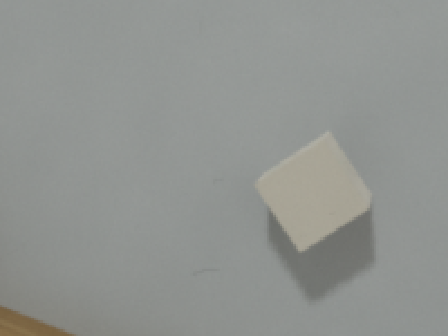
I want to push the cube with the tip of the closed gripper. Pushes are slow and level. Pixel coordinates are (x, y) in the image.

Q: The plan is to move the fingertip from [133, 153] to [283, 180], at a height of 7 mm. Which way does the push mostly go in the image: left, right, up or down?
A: right

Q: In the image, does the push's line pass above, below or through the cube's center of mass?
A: Through it

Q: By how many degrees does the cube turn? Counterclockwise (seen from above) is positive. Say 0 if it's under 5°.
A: 0
